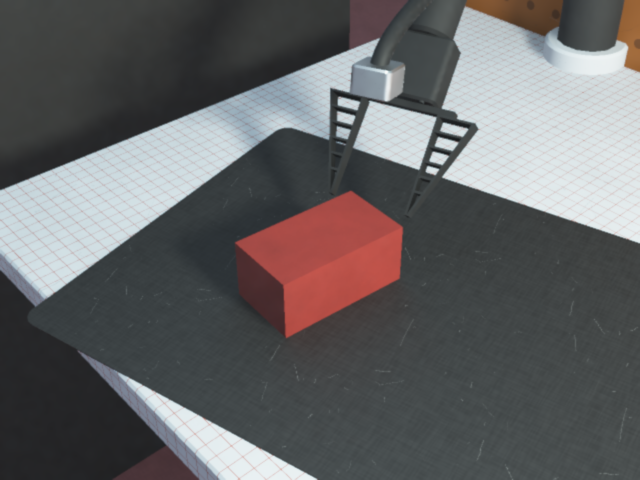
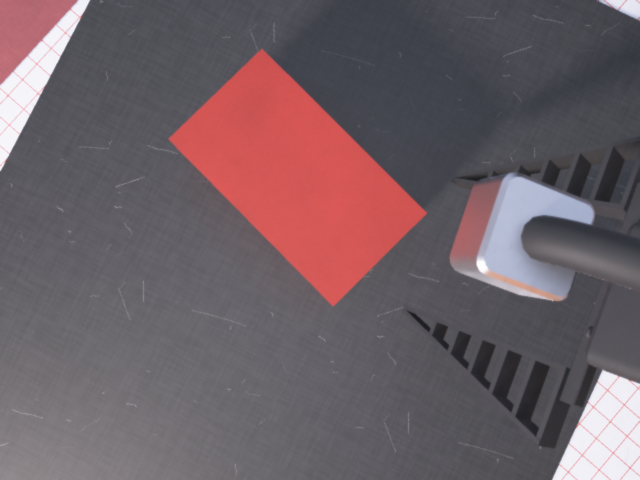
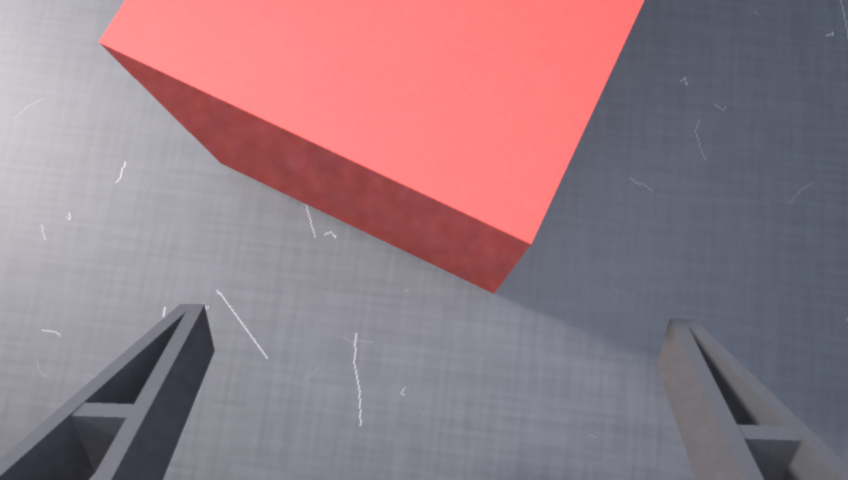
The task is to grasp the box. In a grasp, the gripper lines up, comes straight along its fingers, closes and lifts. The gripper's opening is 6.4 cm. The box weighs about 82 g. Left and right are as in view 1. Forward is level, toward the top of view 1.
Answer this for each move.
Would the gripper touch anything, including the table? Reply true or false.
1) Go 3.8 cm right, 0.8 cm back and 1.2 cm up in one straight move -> false
